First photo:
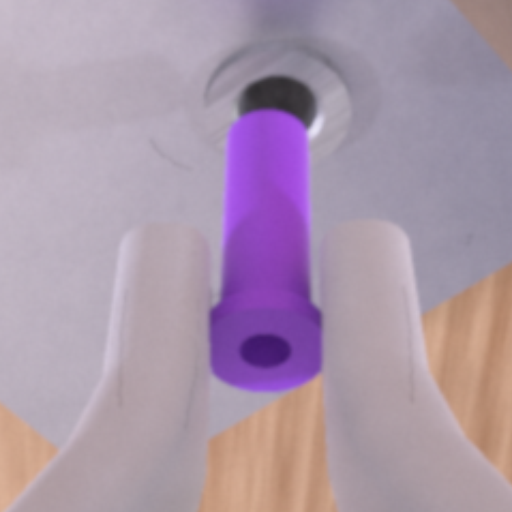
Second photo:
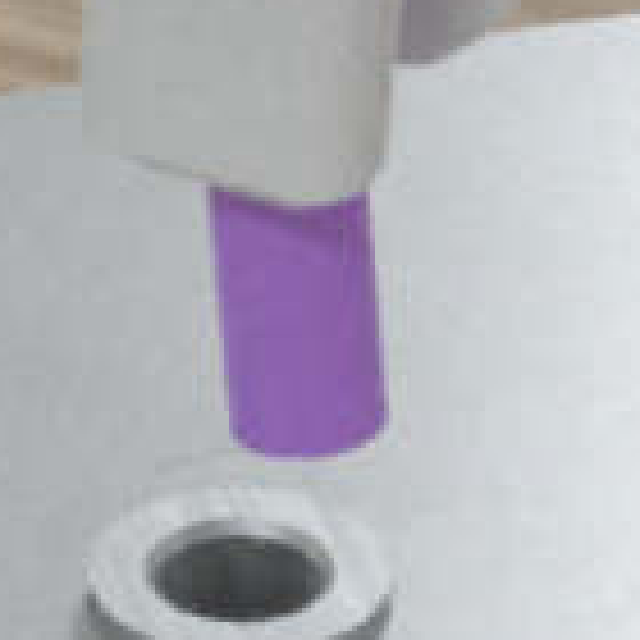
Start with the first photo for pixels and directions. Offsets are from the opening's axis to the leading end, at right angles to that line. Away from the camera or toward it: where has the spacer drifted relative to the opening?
Toward it
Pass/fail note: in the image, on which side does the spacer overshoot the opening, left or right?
Left
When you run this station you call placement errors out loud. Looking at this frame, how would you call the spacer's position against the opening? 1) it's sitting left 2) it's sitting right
1
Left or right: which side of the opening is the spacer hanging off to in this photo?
left
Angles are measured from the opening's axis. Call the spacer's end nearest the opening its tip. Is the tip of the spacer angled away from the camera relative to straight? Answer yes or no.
no
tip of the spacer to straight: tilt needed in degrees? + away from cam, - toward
+6°
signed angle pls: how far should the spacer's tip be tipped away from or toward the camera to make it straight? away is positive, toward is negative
+6°
